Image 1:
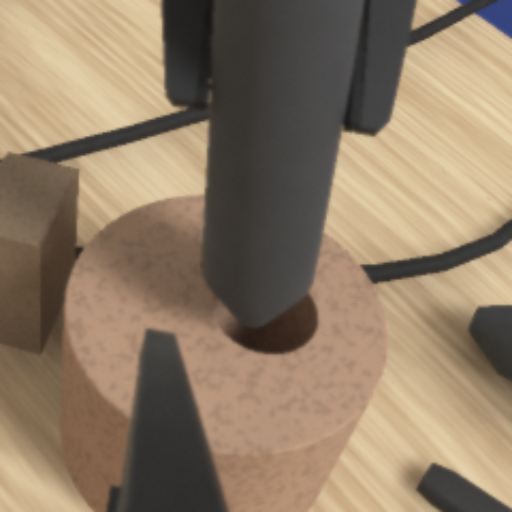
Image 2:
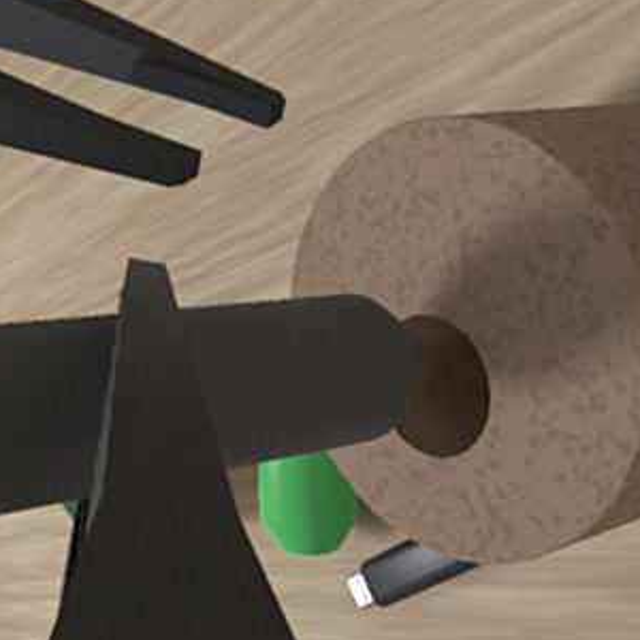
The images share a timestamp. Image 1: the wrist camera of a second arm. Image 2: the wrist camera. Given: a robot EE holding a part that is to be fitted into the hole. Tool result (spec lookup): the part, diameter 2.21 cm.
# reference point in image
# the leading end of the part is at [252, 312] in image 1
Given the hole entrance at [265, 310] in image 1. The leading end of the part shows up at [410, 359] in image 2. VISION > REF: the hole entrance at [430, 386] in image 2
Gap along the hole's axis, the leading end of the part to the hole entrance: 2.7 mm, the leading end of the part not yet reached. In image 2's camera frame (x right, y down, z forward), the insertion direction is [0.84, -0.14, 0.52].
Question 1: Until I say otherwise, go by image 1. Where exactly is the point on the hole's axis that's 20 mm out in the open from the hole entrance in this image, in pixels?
[285, 245]

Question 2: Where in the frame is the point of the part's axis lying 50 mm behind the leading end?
[276, 114]

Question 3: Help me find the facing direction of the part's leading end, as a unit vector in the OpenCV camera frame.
[0.03, 0.59, 0.81]

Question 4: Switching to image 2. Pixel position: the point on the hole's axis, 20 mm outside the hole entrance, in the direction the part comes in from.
[336, 409]

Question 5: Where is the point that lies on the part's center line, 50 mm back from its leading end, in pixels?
[162, 395]

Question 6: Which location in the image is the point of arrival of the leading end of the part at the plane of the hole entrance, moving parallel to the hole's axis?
[422, 357]

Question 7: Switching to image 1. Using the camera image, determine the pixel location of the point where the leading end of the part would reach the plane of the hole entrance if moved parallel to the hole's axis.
[249, 320]

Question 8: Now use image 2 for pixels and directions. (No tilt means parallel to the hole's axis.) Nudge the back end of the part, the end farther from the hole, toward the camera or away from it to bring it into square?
Away from it

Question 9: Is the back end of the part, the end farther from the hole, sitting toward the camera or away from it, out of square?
Toward the camera

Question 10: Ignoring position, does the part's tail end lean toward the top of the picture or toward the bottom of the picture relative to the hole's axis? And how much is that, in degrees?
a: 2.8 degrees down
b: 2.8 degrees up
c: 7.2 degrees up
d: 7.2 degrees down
b

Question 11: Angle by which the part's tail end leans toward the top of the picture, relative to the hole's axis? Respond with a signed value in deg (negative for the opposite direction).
2.8

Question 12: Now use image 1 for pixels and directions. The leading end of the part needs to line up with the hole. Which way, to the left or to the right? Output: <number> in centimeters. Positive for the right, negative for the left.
0.25

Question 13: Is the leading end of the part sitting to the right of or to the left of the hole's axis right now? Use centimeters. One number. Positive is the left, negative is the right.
0.25
